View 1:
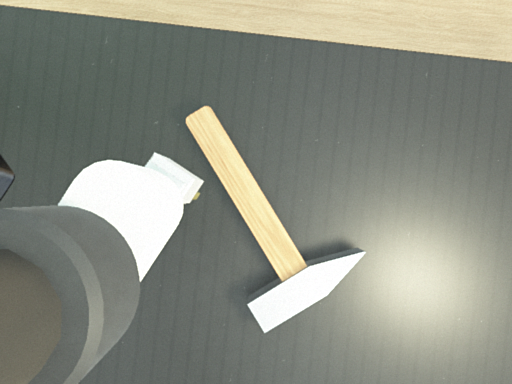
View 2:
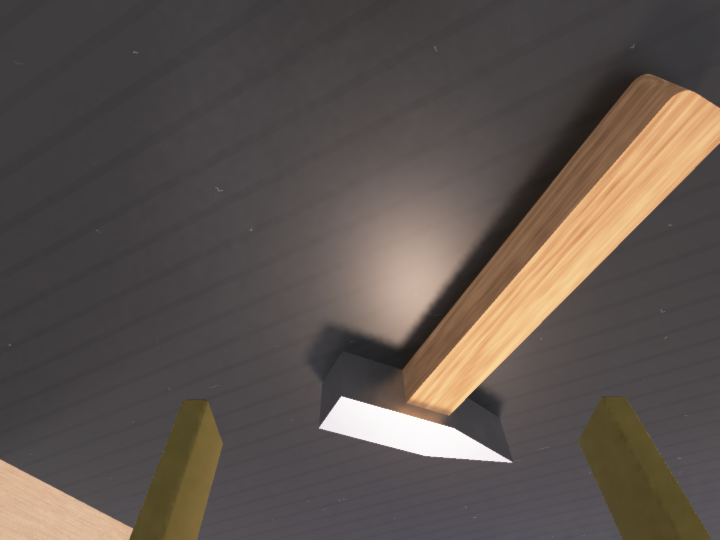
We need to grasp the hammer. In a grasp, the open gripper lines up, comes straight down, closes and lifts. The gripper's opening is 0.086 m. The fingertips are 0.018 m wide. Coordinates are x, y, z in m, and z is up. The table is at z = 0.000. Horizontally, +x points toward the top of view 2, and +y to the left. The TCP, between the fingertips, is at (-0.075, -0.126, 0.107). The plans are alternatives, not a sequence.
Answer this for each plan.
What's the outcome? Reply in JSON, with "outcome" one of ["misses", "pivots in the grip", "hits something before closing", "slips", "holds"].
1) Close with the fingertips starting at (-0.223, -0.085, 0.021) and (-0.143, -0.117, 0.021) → {"outcome": "pivots in the grip"}
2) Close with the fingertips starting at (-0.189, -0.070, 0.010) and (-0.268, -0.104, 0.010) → {"outcome": "misses"}
